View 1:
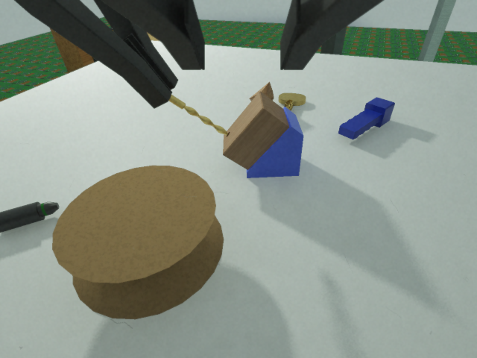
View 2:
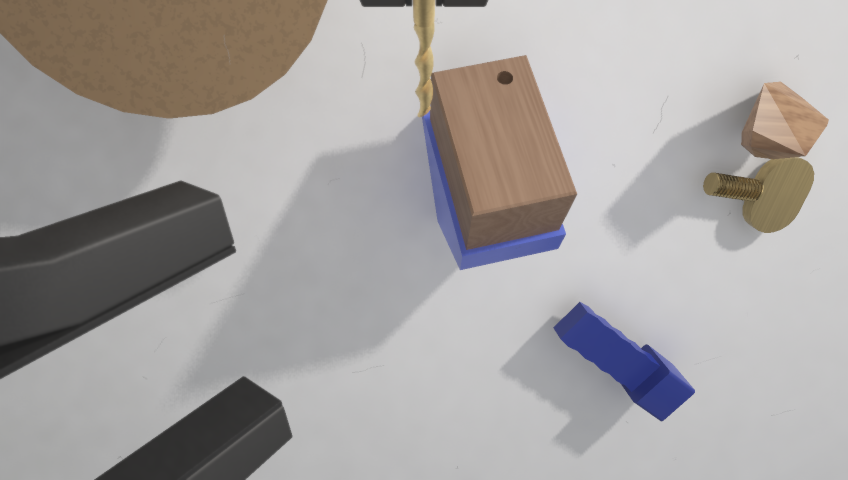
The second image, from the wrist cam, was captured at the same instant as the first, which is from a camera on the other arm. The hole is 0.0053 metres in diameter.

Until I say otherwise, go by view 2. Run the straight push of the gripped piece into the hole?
No. Move the gripped piece 23.3 mm right and 23.2 mm away from the camera. Then slide it straight in.
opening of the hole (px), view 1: (228, 134)
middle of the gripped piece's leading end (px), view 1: (226, 133)
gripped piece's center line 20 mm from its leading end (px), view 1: (204, 119)
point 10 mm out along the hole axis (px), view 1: (218, 128)
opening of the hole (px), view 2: (505, 77)
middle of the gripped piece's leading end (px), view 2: (423, 111)
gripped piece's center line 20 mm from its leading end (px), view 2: (423, 66)
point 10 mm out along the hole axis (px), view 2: (509, 57)
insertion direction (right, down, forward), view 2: [0.00, 0.39, 0.92]
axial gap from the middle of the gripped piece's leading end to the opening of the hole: 11.0 mm
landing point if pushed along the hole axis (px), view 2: (423, 132)
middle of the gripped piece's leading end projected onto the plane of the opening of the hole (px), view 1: (238, 141)

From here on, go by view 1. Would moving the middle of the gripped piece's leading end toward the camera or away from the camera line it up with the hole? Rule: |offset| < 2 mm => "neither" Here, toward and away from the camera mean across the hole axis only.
away

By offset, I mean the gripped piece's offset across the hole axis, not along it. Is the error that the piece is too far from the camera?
No
